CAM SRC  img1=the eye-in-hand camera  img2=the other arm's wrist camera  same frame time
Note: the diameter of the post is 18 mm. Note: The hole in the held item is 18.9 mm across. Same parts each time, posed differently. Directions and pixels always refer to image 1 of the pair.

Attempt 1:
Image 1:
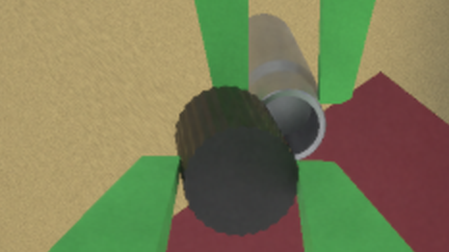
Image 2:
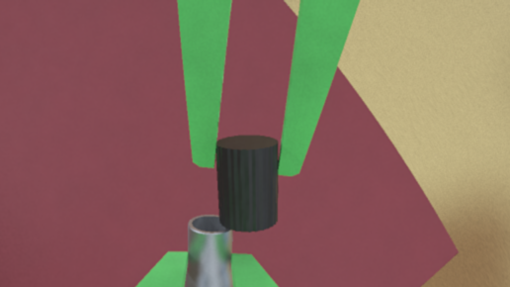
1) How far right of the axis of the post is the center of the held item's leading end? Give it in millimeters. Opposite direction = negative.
-15
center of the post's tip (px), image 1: (288, 126)
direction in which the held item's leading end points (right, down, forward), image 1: [-0.20, -0.38, 0.90]

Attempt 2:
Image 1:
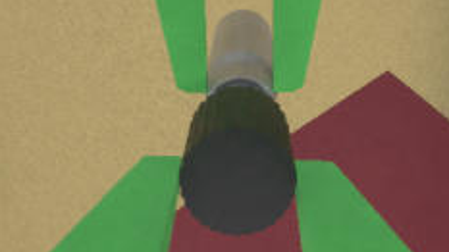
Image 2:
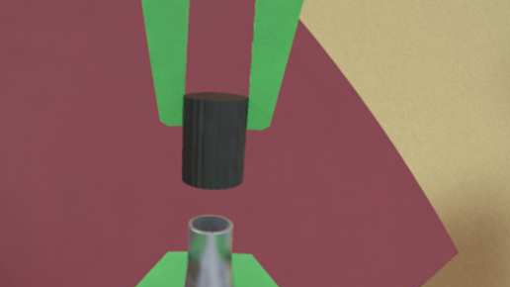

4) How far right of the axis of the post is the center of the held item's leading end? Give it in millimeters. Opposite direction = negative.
0

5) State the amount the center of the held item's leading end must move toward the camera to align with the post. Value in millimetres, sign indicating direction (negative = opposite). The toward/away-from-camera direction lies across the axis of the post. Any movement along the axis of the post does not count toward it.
0
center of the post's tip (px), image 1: (240, 111)
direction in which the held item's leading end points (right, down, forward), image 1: [-0.06, -0.39, 0.92]

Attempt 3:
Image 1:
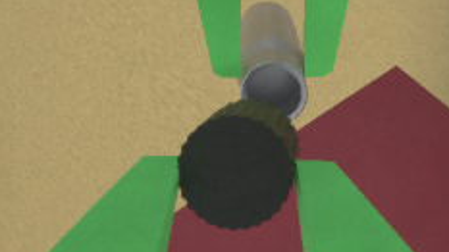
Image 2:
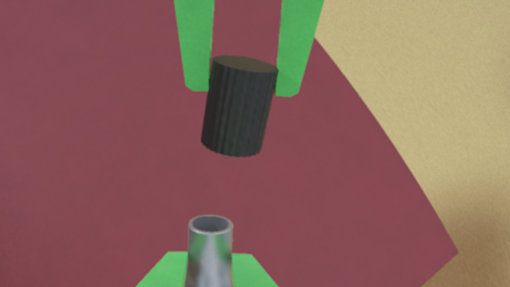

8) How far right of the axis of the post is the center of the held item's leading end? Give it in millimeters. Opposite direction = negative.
-7

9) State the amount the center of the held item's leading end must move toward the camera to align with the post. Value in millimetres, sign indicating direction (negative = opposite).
4
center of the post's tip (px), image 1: (274, 94)
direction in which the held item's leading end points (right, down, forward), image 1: [0.04, -0.23, 0.97]

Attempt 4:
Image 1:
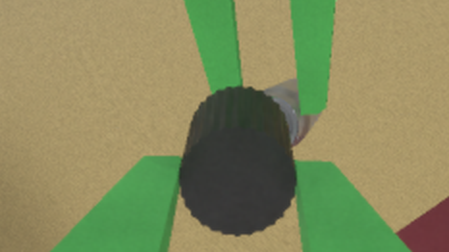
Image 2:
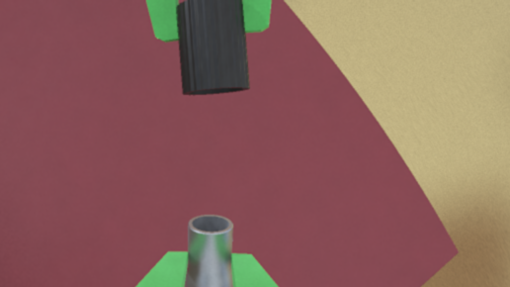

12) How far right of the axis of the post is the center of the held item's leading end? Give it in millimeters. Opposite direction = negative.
0

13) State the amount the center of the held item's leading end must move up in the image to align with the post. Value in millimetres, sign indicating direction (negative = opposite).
-3
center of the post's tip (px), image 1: (268, 126)
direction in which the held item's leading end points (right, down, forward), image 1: [-0.06, -0.39, 0.92]
